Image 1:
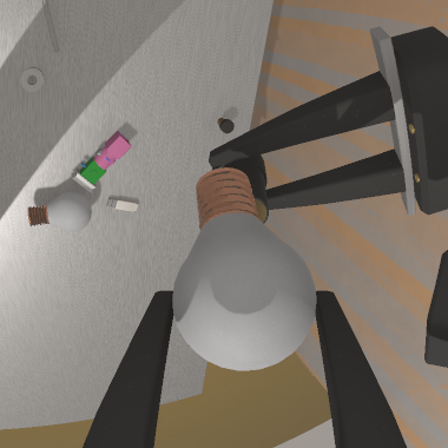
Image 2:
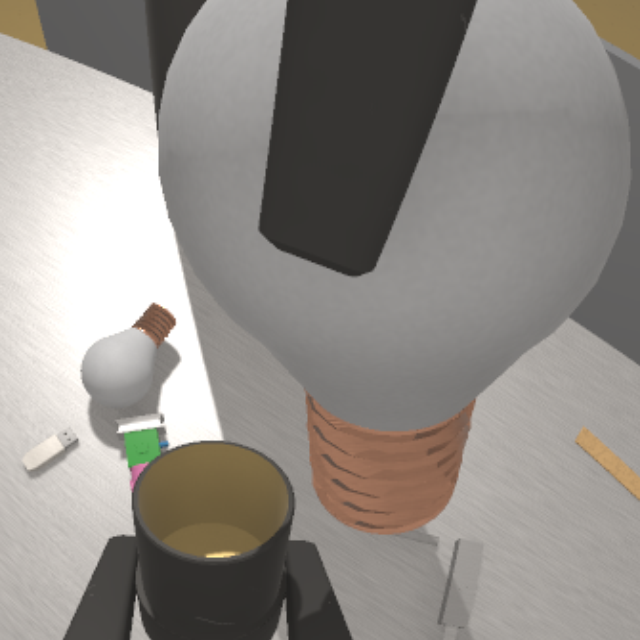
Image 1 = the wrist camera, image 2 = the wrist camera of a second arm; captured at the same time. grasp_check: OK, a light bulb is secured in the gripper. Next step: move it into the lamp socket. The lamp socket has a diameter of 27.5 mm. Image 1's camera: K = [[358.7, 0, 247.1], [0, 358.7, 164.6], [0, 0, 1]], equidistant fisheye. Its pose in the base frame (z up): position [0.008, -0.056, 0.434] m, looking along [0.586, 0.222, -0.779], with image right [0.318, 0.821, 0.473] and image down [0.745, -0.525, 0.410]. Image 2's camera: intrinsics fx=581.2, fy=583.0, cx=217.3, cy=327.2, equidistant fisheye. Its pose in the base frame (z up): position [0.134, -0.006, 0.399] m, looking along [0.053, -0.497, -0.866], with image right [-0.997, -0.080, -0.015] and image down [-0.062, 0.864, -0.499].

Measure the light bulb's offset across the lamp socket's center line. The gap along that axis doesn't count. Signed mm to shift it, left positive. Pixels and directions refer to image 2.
29.4 mm
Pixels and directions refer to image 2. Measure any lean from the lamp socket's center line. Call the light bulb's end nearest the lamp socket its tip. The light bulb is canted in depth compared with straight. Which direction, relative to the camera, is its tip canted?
Away from the camera
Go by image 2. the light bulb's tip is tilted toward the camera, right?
no
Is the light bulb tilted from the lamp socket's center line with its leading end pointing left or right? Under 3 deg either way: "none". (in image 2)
Right
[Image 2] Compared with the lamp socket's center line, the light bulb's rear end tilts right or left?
Left
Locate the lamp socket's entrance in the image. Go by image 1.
x=240, y=215
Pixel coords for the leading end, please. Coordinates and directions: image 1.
x=222, y=185
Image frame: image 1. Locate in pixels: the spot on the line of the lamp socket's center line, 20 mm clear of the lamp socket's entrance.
x=242, y=243
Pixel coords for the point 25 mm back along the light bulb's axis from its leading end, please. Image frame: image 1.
x=230, y=229
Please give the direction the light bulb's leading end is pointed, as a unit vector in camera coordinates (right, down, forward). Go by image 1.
[-0.18, -0.70, 0.69]
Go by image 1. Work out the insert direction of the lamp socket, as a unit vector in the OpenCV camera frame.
[-0.05, -0.60, 0.80]
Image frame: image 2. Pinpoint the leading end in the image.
x=384, y=475
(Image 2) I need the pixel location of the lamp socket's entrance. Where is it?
x=213, y=495
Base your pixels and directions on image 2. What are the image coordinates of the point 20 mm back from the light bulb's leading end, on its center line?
x=390, y=393
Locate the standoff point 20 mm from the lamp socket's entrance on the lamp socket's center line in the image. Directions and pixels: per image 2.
x=215, y=414
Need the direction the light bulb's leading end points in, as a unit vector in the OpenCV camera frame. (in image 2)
[0.16, 0.79, 0.60]
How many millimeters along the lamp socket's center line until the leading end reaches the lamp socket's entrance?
8.7 mm
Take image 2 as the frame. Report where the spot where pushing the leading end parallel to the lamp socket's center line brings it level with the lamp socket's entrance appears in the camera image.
x=374, y=507
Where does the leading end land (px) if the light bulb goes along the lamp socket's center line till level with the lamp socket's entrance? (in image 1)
x=222, y=173
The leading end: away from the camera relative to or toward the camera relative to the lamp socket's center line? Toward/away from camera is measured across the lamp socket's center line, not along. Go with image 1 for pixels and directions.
Toward
